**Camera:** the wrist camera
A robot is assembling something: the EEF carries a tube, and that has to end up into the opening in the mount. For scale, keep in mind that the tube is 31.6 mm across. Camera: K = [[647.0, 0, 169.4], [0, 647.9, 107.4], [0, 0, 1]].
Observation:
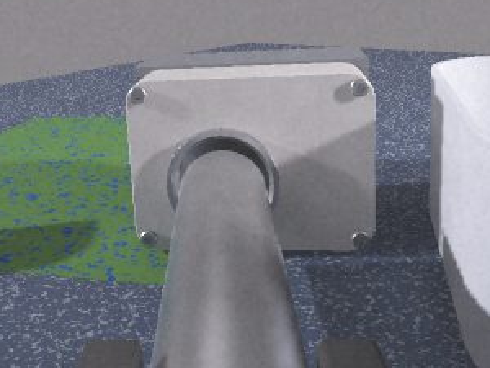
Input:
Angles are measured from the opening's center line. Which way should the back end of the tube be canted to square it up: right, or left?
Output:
It should be canted left.
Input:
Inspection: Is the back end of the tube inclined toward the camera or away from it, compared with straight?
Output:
The back end is inclined 2° toward the camera.
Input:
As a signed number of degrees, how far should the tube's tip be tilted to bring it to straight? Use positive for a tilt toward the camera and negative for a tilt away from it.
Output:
+2°
